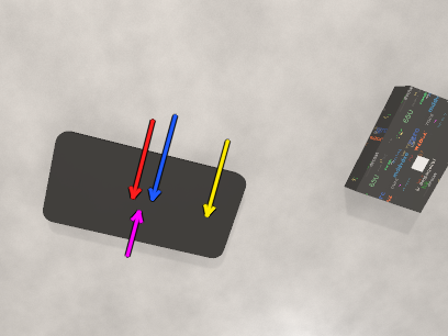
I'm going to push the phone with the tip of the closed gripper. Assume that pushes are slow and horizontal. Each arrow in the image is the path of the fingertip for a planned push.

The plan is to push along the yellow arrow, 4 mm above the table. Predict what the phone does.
It slides, and turns clockwise by about 25° (seen from above).

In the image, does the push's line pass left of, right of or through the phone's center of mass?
Right of it

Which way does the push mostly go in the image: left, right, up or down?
down
